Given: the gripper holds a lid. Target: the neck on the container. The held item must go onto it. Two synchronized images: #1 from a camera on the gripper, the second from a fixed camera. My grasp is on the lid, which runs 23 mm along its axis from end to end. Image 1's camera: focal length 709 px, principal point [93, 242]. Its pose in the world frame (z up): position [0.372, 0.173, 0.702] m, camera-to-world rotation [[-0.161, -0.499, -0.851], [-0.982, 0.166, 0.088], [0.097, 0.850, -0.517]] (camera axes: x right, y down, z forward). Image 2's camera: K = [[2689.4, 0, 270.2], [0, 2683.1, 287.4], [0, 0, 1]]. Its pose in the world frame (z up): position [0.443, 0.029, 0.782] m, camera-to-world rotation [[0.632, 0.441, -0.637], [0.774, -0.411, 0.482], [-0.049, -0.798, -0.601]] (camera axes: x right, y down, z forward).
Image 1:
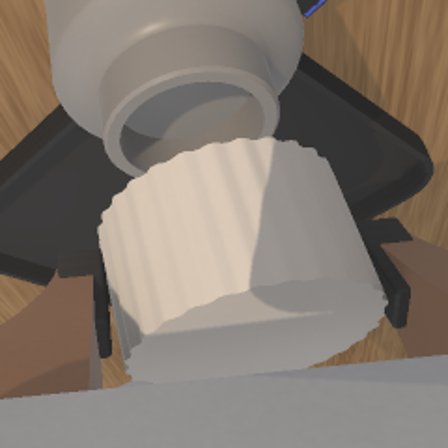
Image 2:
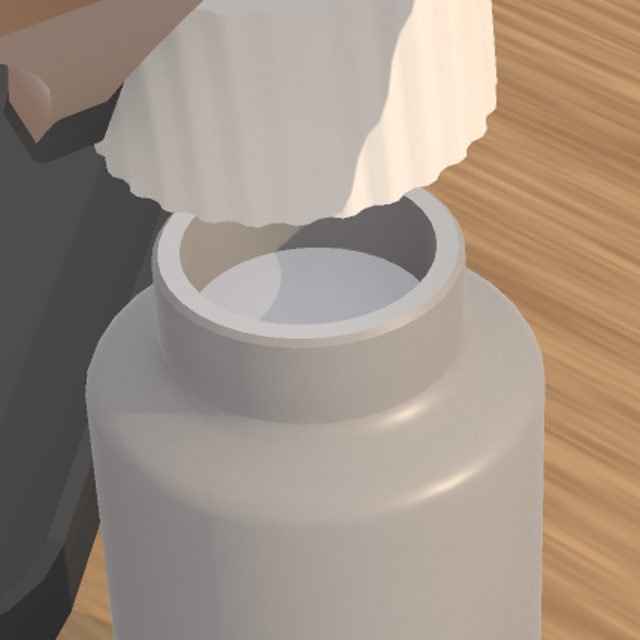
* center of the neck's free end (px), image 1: [191, 133]
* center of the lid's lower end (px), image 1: [214, 215]
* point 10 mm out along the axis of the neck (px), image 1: [201, 178]
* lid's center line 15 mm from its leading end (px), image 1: [239, 294]
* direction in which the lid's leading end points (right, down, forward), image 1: [-0.17, -0.84, 0.51]
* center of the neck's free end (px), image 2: [307, 245]
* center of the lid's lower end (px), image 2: [293, 101]
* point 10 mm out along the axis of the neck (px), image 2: [303, 164]
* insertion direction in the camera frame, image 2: [0.05, 0.80, 0.60]
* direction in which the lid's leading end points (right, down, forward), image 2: [0.11, 0.77, 0.63]
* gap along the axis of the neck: 17.7 mm
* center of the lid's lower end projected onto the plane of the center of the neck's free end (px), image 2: [301, 248]
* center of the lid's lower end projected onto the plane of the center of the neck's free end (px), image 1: [196, 133]
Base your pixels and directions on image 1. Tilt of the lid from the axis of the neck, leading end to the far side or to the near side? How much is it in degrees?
1.1° to the near side
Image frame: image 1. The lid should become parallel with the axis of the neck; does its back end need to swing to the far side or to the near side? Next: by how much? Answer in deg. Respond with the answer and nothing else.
1.1° to the near side
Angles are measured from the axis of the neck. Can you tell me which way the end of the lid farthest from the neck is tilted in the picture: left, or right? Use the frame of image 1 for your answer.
Right
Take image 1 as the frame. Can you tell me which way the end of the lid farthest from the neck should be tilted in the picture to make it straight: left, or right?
Left
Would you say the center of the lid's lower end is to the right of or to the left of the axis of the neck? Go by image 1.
right
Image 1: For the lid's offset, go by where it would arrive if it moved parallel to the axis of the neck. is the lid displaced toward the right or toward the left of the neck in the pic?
toward the right
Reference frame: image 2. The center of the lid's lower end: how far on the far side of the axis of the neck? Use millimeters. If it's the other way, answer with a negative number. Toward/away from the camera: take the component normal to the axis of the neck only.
-0.5
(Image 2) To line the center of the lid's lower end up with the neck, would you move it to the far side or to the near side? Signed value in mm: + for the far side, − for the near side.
+0.5
